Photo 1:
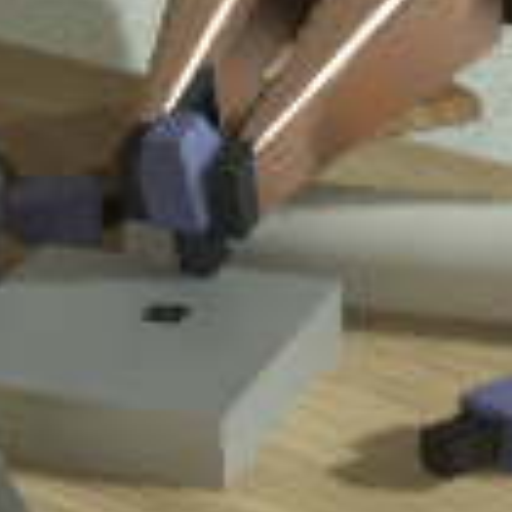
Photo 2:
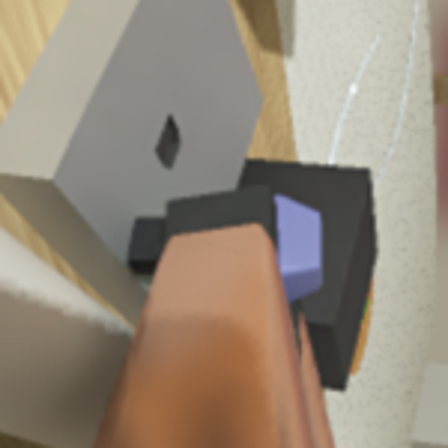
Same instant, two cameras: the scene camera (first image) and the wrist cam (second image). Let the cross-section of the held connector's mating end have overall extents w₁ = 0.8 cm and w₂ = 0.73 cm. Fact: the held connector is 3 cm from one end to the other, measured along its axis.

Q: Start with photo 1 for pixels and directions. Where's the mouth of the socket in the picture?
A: (164, 313)

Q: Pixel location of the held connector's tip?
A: (204, 265)

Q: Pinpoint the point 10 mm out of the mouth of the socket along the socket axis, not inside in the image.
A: (162, 262)

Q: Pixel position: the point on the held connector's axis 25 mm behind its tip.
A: (177, 149)

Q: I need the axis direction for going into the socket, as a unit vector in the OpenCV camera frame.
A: [0.04, 0.92, 0.40]

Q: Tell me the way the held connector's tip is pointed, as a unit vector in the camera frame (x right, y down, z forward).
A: [0.23, 0.83, 0.51]

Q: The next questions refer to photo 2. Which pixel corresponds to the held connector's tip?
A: (135, 249)

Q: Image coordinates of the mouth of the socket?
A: (169, 144)

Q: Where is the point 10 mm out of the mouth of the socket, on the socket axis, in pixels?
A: (221, 148)

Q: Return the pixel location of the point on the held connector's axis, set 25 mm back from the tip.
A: (290, 251)

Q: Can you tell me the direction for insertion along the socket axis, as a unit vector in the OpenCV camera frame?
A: [-0.94, -0.07, 0.35]

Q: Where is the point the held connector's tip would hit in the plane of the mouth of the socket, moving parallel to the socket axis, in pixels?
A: (130, 248)

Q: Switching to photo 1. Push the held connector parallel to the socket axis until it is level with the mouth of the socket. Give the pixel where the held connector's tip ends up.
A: (205, 271)

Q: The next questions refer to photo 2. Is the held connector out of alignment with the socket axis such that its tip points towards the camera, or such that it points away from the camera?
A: towards

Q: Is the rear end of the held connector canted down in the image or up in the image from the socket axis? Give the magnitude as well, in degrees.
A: up, 6 degrees

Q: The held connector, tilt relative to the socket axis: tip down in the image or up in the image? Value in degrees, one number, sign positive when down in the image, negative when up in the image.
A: 6

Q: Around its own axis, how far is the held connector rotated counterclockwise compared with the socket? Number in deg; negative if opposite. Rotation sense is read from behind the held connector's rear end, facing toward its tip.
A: -4

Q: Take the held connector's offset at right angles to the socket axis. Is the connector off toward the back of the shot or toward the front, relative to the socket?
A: Toward the front

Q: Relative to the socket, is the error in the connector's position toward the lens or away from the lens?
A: Toward the lens
